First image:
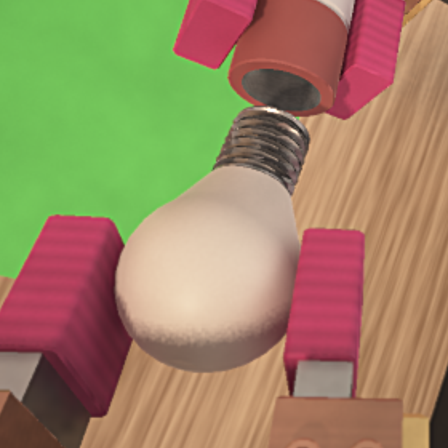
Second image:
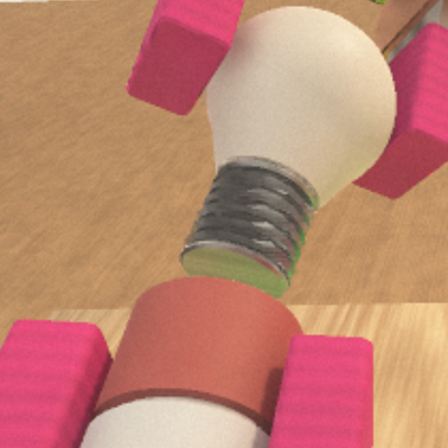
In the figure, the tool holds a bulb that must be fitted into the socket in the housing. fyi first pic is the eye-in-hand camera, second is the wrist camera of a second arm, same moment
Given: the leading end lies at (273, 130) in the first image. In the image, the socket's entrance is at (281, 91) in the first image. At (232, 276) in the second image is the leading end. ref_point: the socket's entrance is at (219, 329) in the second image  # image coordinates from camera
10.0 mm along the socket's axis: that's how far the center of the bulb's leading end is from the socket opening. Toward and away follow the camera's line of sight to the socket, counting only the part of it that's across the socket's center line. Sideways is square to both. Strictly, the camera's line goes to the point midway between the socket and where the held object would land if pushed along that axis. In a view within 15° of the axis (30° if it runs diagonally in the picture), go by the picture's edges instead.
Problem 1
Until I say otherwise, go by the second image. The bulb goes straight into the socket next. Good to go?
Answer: No. Tilt the bulb's back end 6° left and 13° farther from the camera, pivoting on its leading end. Then slide it straight in.
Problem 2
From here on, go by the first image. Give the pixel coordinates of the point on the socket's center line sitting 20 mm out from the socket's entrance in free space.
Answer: (262, 171)
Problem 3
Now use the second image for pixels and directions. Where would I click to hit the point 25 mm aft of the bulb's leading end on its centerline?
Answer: (283, 152)
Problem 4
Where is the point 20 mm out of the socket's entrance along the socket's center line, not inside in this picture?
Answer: (247, 230)
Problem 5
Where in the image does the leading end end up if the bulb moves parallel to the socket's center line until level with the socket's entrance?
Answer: (218, 328)
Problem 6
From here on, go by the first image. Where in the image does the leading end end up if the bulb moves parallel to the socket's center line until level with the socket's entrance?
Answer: (282, 91)
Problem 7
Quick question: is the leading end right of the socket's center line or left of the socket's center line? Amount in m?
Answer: 0.0002 m right
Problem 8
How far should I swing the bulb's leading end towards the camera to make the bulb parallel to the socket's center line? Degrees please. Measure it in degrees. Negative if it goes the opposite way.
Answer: 13
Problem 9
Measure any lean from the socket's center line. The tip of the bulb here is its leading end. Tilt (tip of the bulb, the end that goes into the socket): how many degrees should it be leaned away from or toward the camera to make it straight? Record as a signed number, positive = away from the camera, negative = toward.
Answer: -13°
